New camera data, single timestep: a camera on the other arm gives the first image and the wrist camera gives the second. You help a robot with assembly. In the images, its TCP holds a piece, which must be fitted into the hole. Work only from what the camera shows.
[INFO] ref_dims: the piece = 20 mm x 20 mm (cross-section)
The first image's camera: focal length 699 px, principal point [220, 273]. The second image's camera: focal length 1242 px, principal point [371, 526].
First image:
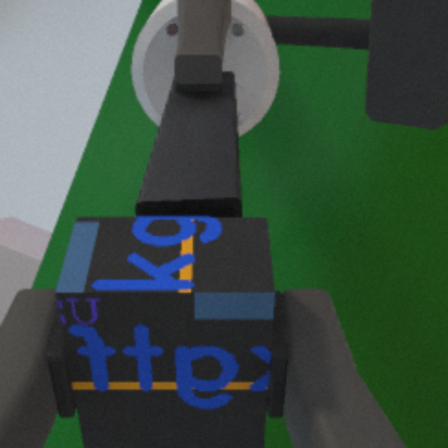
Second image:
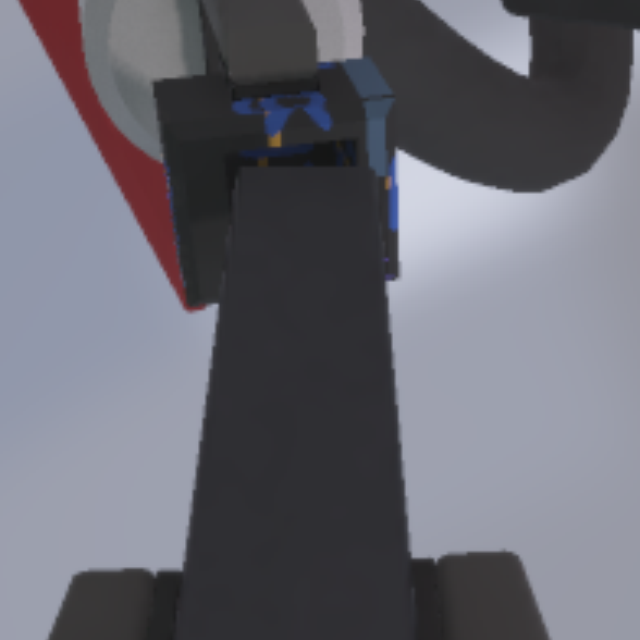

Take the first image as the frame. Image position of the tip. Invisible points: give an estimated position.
[191, 247]
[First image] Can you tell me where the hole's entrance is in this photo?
[178, 288]
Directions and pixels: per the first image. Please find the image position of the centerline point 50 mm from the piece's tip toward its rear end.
[199, 162]
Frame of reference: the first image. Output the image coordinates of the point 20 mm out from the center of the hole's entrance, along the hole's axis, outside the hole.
[182, 225]
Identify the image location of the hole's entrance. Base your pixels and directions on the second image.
[295, 208]
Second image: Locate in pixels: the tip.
[307, 232]
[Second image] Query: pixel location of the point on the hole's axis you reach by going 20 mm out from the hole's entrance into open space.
[318, 267]
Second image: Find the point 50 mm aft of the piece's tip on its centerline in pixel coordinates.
[303, 420]
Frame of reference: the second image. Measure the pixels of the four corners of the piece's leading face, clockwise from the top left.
[235, 165], [377, 166], [374, 293], [242, 293]
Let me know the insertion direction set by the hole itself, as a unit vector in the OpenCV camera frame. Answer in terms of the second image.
[-0.21, -0.61, 0.76]
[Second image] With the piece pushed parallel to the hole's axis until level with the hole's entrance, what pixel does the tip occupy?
[293, 196]
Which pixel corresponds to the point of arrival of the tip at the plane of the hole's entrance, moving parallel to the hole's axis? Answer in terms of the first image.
[189, 289]
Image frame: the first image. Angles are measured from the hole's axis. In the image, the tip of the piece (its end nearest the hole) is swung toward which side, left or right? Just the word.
left
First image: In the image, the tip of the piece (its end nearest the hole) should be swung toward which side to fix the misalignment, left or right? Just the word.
right
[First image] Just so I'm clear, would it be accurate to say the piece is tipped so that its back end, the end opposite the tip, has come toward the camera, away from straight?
No
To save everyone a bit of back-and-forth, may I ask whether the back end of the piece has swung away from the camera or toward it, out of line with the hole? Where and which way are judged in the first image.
Away
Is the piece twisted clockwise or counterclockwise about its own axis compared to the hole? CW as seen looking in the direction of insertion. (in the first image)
clockwise
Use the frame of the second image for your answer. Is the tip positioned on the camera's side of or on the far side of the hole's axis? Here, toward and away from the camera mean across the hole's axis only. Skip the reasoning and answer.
camera's side
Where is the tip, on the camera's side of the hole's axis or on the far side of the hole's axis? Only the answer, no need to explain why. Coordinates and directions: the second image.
camera's side
